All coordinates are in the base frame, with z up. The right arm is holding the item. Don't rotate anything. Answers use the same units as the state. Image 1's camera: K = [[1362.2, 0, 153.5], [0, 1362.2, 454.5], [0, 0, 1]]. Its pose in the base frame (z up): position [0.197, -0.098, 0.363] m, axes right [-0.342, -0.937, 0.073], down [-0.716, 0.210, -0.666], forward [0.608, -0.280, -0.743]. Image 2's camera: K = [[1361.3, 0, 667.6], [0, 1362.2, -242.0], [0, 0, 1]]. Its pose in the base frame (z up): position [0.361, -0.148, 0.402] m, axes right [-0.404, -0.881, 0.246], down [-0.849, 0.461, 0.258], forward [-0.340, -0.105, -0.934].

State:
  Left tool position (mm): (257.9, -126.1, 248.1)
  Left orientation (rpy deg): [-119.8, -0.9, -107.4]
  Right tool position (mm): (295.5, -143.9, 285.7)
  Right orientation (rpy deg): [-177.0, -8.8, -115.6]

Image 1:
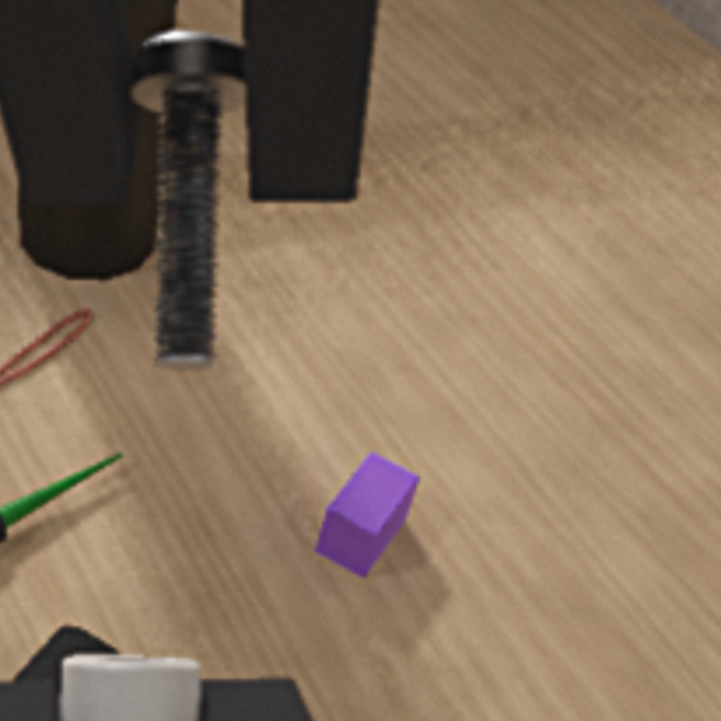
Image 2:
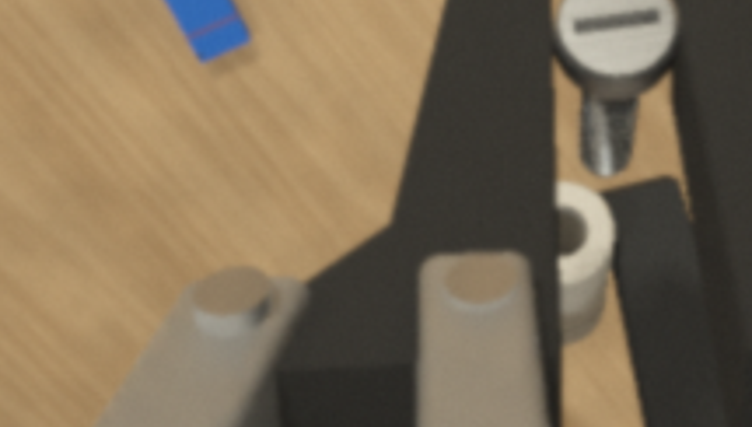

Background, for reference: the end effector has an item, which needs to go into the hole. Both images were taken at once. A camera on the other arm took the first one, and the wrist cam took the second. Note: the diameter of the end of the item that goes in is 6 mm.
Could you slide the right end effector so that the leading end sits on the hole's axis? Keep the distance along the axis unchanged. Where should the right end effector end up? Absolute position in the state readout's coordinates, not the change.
(297.8, -140.5, 284.3)
